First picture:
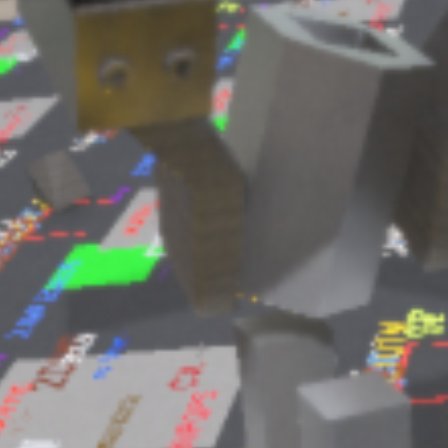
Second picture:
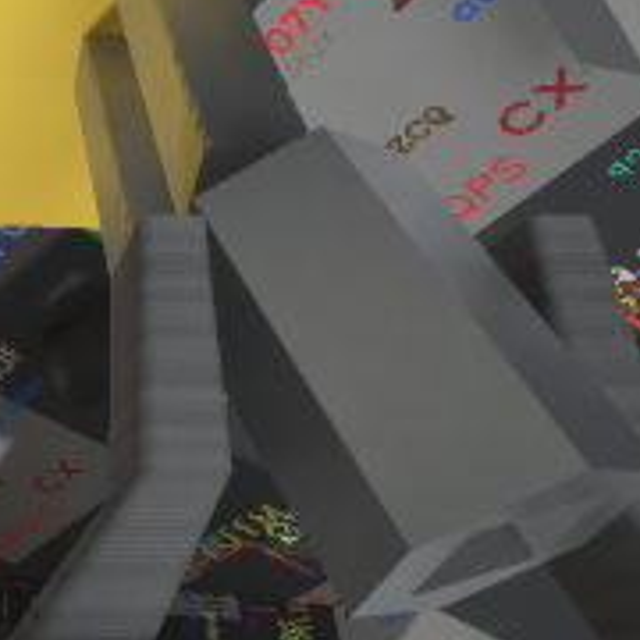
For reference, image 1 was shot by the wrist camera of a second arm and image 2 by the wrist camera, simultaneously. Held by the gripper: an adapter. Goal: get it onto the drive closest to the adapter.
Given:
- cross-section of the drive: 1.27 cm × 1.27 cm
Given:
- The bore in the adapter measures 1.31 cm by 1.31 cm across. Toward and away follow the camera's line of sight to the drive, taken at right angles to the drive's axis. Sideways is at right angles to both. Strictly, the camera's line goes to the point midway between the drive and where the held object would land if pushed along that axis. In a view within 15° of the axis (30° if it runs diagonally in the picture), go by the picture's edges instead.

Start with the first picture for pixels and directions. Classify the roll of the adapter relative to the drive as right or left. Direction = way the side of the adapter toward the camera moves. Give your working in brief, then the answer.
Across its leading end, its midline runs from (211, 273) to (350, 286)
Matched to the drive, that would run from (210, 272) to (351, 288)
So it's rolled about 3° right
So: right
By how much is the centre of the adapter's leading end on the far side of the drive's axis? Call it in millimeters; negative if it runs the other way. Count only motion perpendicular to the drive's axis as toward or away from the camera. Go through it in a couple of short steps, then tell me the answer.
The first picture: leading end at (282, 280), drive at (282, 325)
The second picture: leading end at (280, 219), drive at (248, 195)
Let g be the gap along the axis, d the offset away from the first picture's camera, and s the offset to the right in the first picture
s ≈ 0.6 mm
In the first picture it looks 6.8 mm out along the axis: 0.93 g + 0.36 d = 6.8
In the second picture it looks 3.5 mm out along the axis: 0.67 g - 0.51 d + 0.54 s = 3.5
Solving: g = 6.4 mm, d = 2.2 mm
So: 2.2
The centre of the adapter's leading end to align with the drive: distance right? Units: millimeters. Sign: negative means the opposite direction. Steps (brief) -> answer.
Leading end at (282, 280), drive at (282, 325)
Gap along the axis ≈ 6.5 mm
Pushed straight on, it lands at (286, 319)
Its miss has a component of 4.0 px right
Scale that way ≈ 6.39 px/mm
Offset = 4.0 / 6.39 = 0.6 mm
So: -0.6
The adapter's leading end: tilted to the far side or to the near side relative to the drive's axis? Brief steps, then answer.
If it were straight, the adapter would be seen about 71° from end-on
It's seen about 70° from end-on
Its tail end leans 71 - 70 = 1° to the near side, so its leading end points to the far side
So: far side
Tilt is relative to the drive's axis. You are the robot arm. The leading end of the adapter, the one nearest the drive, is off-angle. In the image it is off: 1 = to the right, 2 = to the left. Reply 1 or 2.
2
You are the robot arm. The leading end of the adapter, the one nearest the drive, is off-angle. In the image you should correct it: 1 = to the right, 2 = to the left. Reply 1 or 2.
1
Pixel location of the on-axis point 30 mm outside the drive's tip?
(264, 129)
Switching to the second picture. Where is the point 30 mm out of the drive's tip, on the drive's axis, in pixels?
(327, 406)
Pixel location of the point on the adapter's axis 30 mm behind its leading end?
(450, 468)
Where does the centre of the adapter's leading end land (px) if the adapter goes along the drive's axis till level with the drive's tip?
(265, 181)
